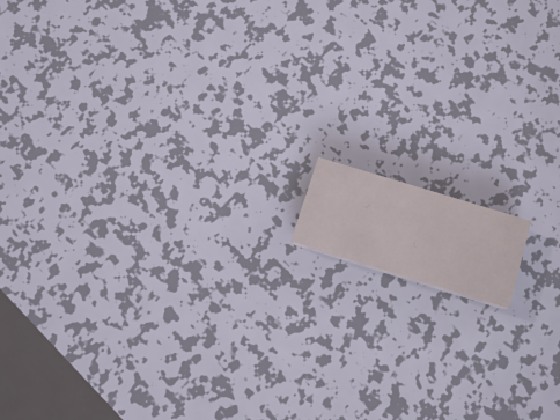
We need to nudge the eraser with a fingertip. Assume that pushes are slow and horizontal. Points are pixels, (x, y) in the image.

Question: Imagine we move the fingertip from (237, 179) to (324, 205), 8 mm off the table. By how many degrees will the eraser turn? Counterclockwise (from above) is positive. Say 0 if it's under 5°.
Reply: 0

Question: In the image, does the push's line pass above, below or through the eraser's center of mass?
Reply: Through it

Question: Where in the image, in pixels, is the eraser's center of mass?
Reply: (409, 233)

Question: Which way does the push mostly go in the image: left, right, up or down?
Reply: right
